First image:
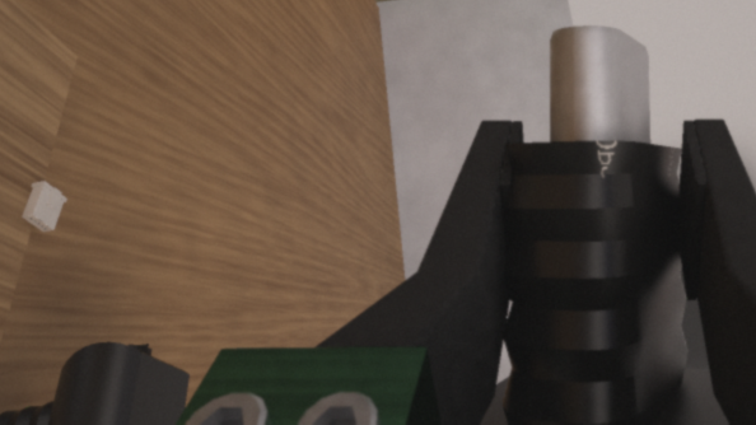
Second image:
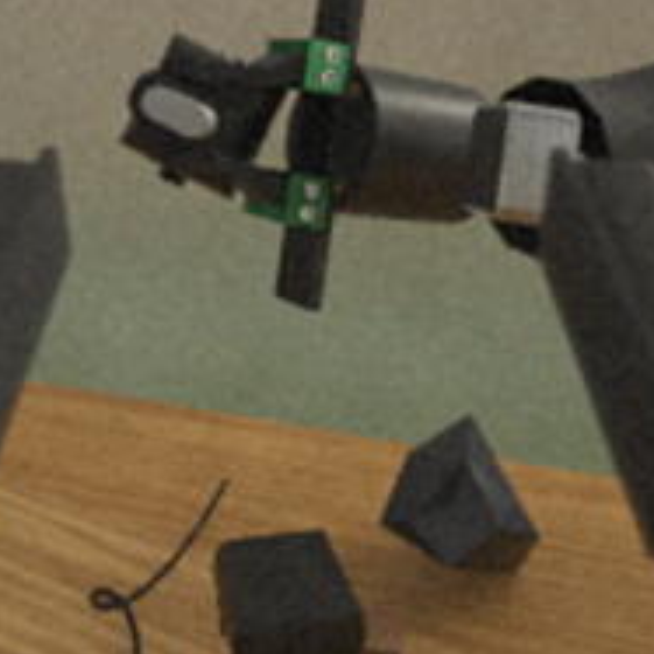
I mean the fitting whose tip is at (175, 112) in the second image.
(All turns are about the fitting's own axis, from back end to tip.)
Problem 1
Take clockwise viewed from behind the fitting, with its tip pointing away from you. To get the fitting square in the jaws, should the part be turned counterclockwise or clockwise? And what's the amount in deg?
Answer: clockwise, 18.8 degrees
